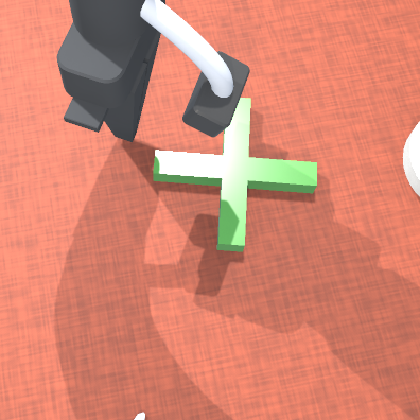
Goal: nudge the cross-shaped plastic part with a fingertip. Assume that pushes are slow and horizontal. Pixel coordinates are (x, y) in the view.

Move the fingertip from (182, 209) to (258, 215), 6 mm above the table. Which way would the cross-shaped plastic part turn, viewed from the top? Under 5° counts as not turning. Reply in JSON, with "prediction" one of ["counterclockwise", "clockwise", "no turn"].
{"prediction": "counterclockwise"}
